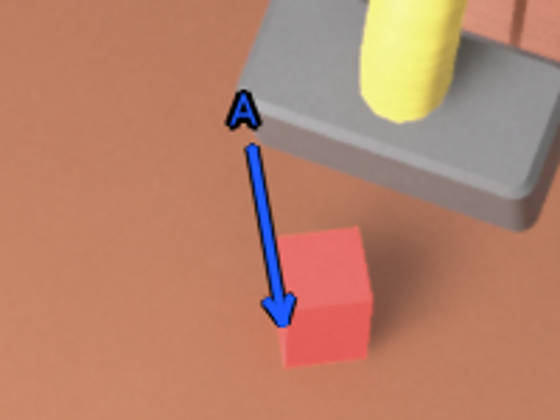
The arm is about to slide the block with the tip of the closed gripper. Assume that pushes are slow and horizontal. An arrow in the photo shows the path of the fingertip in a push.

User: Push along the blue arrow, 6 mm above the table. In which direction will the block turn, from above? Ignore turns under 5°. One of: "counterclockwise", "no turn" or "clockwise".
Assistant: counterclockwise
